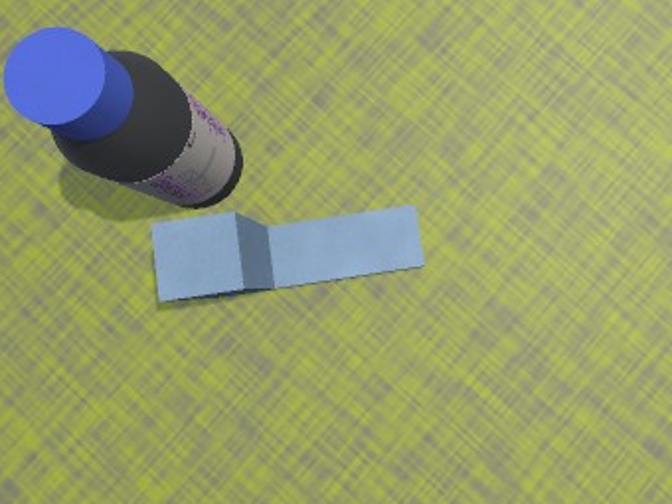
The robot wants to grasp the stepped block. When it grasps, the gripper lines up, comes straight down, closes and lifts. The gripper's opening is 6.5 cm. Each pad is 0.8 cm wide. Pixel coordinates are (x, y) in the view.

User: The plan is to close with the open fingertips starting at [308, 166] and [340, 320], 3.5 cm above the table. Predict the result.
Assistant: The fingers miss it, and close on air.
